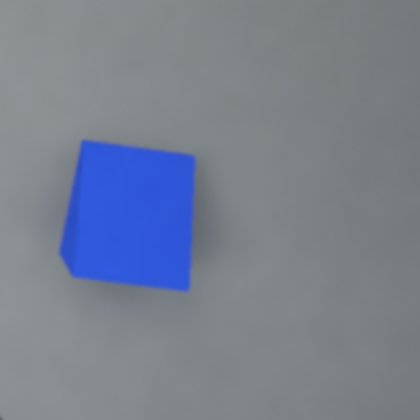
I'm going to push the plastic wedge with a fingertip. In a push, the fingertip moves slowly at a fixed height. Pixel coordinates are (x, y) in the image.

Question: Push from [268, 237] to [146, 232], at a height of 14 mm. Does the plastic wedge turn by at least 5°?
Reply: No.
